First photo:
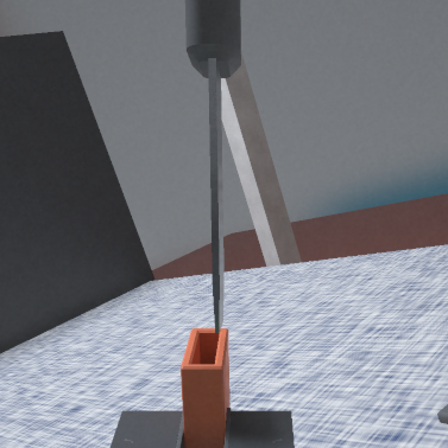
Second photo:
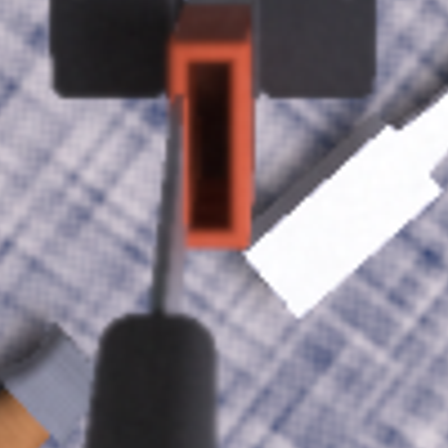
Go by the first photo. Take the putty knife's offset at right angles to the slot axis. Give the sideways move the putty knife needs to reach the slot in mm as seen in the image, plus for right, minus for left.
-2.6 mm

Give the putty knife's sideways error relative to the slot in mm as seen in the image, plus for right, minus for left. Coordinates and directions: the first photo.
+2.6 mm

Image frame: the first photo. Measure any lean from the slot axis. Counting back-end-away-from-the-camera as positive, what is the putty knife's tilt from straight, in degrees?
12 degrees
